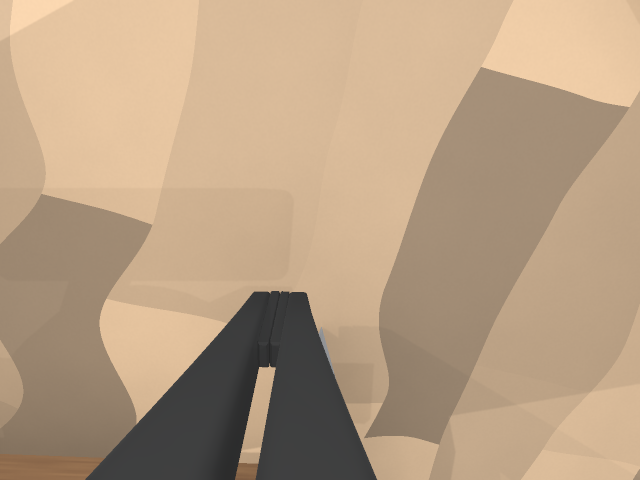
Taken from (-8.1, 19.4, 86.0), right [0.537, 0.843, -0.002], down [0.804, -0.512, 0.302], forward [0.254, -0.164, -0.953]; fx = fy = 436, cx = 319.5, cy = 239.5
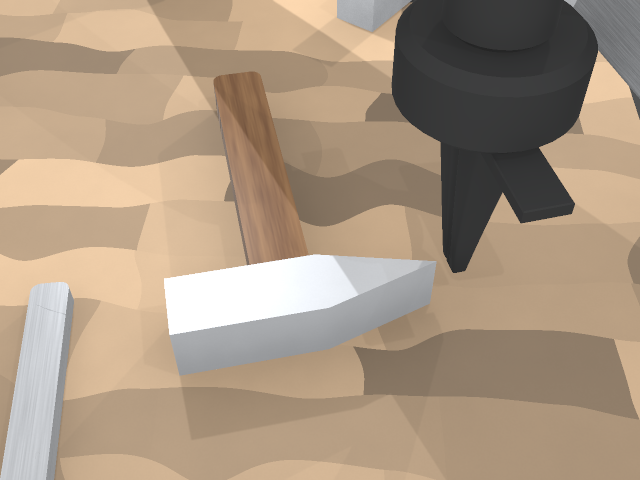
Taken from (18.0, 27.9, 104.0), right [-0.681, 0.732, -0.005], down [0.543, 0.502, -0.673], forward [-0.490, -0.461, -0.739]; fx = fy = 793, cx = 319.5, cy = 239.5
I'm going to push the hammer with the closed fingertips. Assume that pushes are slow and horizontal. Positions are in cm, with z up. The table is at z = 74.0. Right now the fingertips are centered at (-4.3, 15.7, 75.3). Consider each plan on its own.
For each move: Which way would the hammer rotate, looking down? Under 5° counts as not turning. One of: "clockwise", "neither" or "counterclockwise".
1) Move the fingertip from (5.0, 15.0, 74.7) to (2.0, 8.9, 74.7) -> neither
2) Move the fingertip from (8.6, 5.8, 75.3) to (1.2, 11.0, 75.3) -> clockwise
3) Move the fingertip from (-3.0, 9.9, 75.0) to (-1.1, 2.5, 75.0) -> counterclockwise
